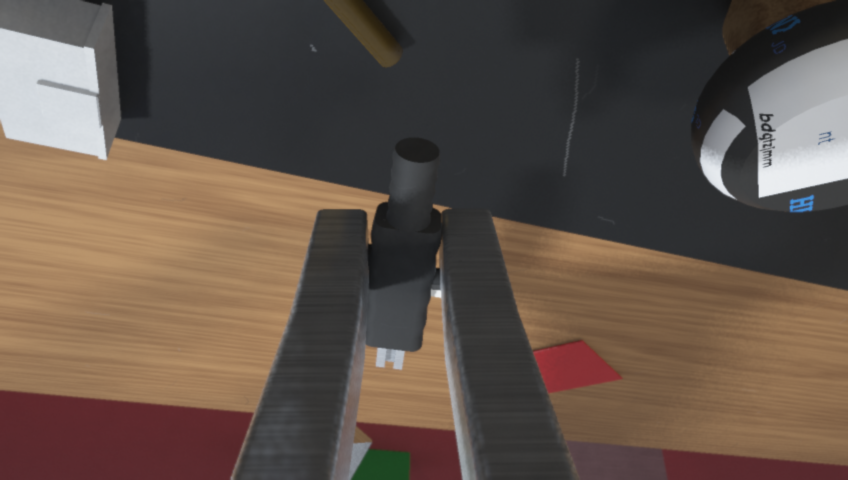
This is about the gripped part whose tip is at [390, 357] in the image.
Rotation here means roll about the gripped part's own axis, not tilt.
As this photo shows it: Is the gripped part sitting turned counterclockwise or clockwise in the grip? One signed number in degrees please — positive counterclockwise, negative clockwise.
-5
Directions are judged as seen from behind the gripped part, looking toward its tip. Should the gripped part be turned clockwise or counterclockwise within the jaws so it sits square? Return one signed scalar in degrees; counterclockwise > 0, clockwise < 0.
5
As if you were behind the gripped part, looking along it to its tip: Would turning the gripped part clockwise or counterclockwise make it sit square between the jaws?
counterclockwise
